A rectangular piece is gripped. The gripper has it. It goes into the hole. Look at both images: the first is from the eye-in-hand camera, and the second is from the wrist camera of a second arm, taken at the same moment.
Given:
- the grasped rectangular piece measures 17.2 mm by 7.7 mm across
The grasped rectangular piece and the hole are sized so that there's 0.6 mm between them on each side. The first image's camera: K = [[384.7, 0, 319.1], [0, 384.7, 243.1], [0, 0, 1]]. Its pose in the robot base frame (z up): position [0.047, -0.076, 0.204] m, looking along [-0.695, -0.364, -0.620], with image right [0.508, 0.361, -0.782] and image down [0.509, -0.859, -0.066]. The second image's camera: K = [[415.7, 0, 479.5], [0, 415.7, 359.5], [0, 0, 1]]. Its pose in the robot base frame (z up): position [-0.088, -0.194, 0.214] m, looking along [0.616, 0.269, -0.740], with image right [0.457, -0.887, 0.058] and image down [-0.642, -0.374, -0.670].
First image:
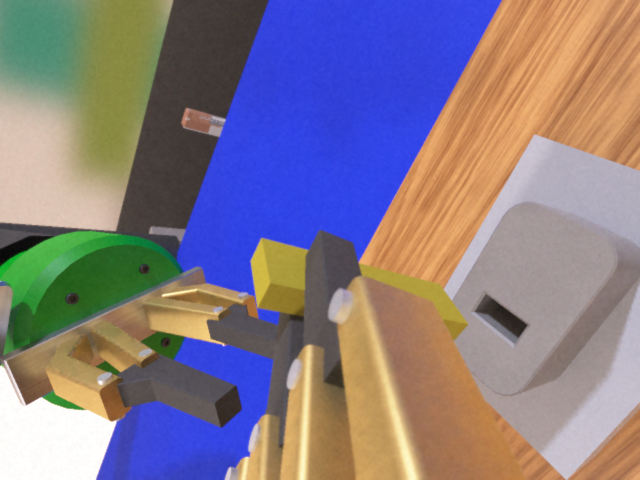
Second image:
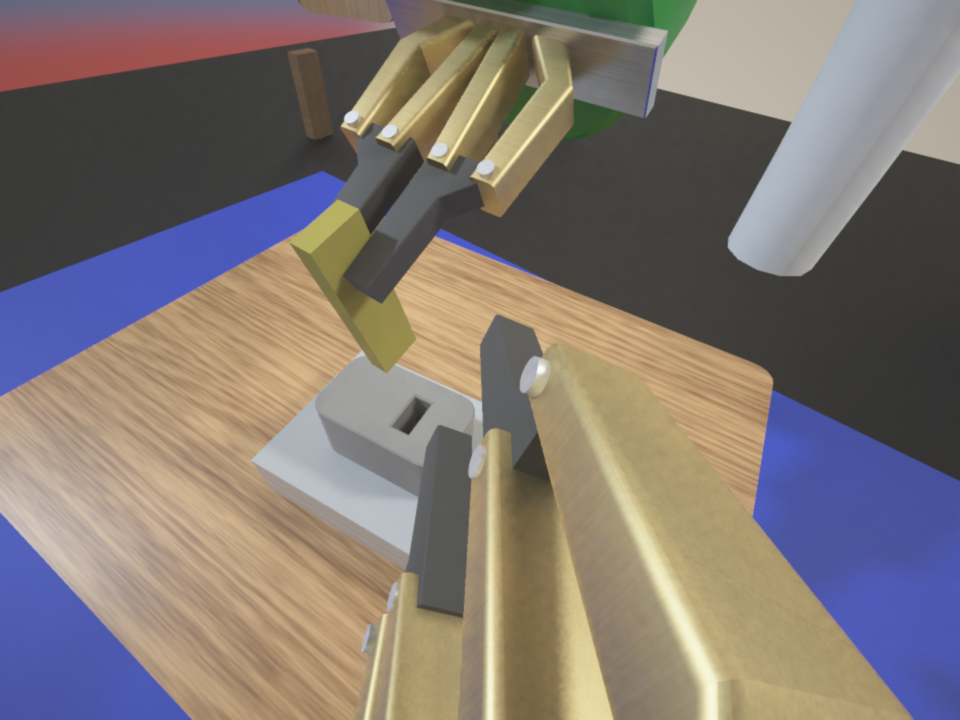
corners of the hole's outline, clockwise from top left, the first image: (484, 293), (526, 325), (513, 344), (473, 312)

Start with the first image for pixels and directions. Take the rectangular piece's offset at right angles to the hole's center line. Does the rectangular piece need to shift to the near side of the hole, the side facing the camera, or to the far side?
far
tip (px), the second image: (394, 351)
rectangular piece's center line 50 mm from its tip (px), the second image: (341, 256)
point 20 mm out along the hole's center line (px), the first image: (469, 321)

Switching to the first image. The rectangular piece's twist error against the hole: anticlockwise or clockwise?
The twist error is clockwise.

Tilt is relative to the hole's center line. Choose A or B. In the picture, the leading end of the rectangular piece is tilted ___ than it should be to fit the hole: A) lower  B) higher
A

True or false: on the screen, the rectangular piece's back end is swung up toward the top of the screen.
True
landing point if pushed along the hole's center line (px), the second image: (402, 409)
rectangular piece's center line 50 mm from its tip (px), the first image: (299, 279)
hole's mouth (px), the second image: (411, 413)
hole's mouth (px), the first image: (498, 318)
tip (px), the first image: (446, 312)
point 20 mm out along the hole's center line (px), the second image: (408, 385)
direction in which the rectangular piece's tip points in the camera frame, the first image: [0.87, 0.24, 0.43]

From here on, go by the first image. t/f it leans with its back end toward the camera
false

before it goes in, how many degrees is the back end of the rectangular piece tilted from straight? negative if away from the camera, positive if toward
-9.3°
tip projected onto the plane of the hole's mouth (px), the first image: (505, 307)
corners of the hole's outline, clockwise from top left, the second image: (415, 395), (431, 403), (408, 433), (391, 425)
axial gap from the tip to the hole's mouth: 37.3 mm

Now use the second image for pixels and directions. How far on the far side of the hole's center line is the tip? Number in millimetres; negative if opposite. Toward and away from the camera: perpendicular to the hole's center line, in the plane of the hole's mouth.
3.0

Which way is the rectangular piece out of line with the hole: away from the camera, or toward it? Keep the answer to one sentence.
It is out of line away from the camera.
